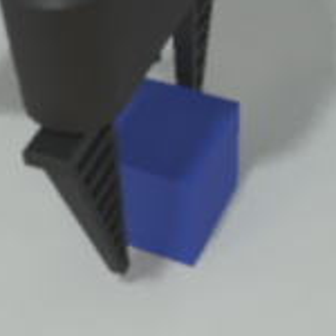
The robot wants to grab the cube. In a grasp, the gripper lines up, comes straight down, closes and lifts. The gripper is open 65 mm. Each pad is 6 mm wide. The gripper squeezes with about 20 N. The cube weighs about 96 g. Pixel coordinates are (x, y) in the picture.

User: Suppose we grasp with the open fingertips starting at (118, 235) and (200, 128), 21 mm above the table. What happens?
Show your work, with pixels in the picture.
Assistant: Way in: clear.
The fingers overlap it by 26 mm from their tips.
Width at the pads: 47 mm
Once gripped, the pads press on it head-on.
Weight: about 96 g
Center of mass: (161, 168), 2 mm horizontally from the middle of where it's gripped
The pads can hold that.
Answer: It's held firmly, and lifts cleanly.
